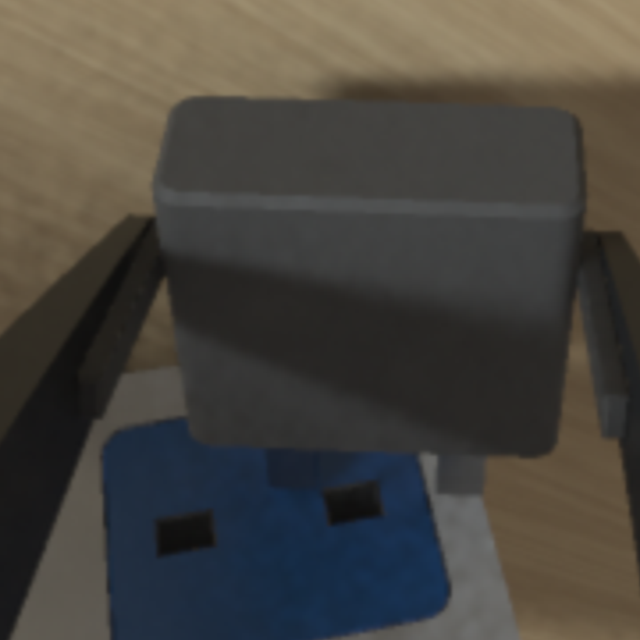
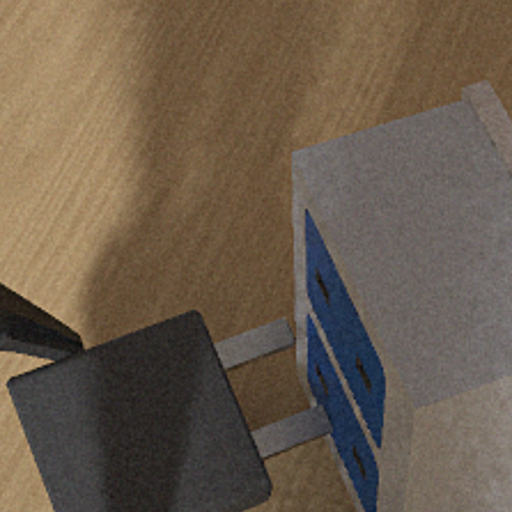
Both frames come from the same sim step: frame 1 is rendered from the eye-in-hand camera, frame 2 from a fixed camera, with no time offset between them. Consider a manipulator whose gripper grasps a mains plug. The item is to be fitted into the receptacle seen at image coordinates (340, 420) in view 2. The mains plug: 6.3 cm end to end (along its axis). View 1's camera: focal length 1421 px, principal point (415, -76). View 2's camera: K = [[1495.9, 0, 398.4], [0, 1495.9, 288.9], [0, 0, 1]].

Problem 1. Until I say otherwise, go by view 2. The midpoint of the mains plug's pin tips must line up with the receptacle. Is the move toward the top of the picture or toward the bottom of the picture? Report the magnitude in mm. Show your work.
Tip at (309, 374), receptacle at (340, 420)
Gap along the axis ≈ 1.7 mm
Pushed straight in, it lands at (316, 371)
Its miss has a component of 54.2 px toward the top of the picture
Scale that way ≈ 4.45 px/mm
Offset = 54.2 / 4.45 = 12.2 mm
Answer: 12.2 mm down

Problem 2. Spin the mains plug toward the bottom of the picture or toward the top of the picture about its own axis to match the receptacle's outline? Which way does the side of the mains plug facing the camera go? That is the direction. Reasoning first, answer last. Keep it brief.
Across its tip, its midline runs from (285, 319) to (334, 430)
Matched to the receptacle, that would run from (285, 325) to (334, 424)
So it's rolled about 15° toward the bottom of the picture
Answer: Up

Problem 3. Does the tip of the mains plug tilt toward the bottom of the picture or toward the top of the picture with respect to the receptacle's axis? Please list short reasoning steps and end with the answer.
Tip at (309, 374)
50 mm back along its center line: (100, 456)
If it were straight, that would be at (96, 447)
The difference has a component of 9.9 px toward the bottom of the picture
At about 4.56 px/mm, that's 9.9 / 4.56 = 2.2 mm
Its tail end leans asin(2.2 / 50) = 3° that way, so its tip points toward the top of the picture
Answer: Up

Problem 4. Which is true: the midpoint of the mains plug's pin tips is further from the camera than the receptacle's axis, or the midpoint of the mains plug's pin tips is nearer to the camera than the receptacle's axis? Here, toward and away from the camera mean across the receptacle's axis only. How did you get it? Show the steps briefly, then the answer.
View 2: tip at (309, 374), receptacle at (340, 420)
View 1: tip at (376, 480), receptacle at (270, 517)
Let g be the gap along the axis, d the offset away from view 2's camera, and s the offset downward in view 2
s ≈ -12.2 mm
In view 2 it looks 3.1 mm out along the axis: 0.98 g + 0.18 d = 3.1
In view 1 it looks 3.6 mm out along the axis: 0.49 g + 0.82 d + 0.3 s = 3.6
Solving: g = 1.7 mm, d = 7.8 mm
Answer: Further
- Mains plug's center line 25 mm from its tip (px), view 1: (375, 366)
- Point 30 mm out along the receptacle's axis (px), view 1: (266, 382)
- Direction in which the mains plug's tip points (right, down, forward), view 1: [-0.01, 0.79, 0.61]
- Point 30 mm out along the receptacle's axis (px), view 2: (212, 466)
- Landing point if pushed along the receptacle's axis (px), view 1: (376, 487)
